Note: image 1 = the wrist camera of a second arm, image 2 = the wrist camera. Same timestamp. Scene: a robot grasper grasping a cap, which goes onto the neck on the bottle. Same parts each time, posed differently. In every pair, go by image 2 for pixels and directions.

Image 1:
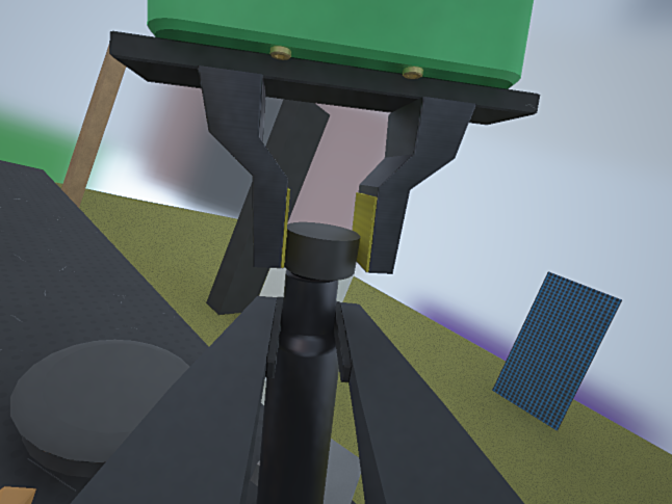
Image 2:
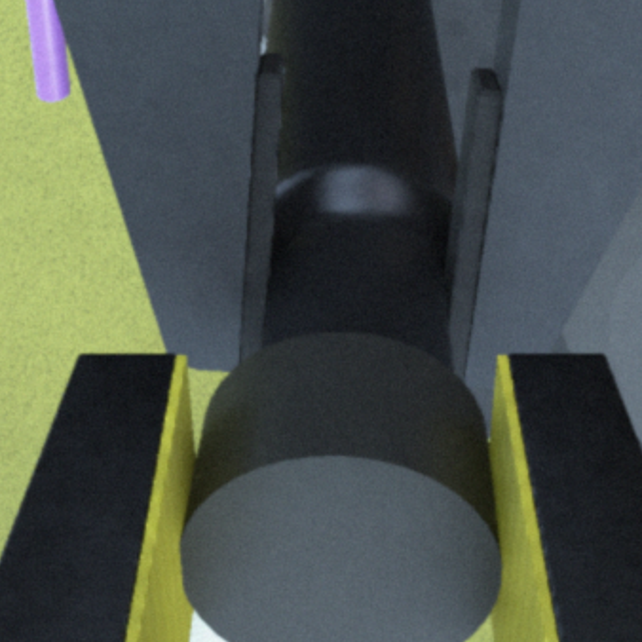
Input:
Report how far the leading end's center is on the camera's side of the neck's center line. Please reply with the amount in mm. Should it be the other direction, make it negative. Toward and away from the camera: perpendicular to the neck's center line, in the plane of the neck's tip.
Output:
+3

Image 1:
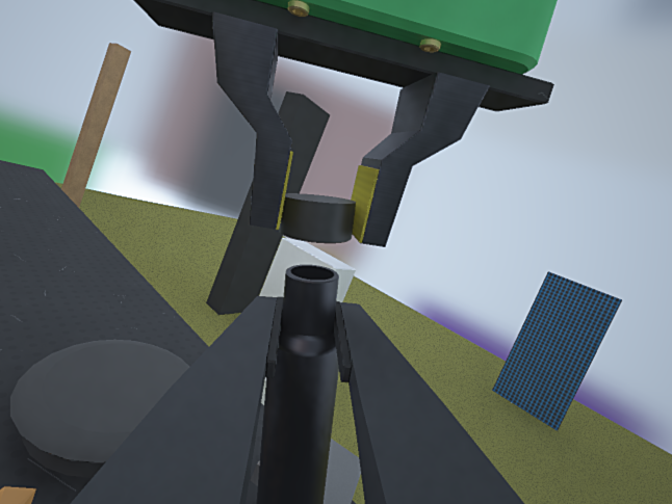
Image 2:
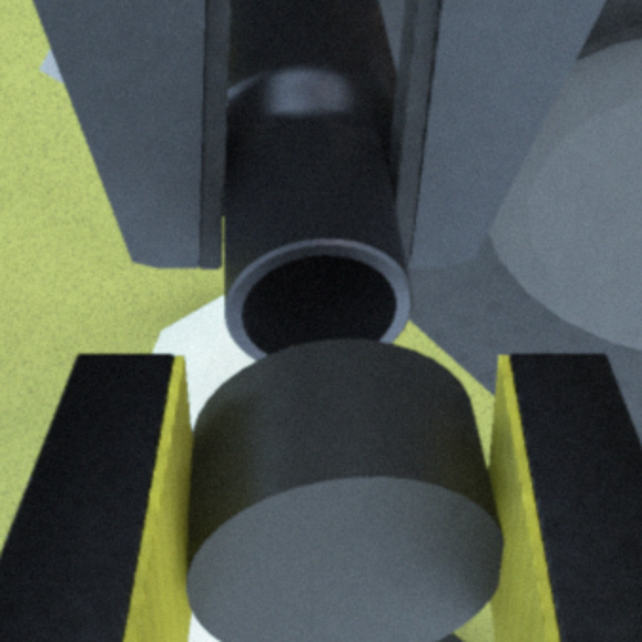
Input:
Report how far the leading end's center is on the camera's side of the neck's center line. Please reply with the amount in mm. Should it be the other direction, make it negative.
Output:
-1
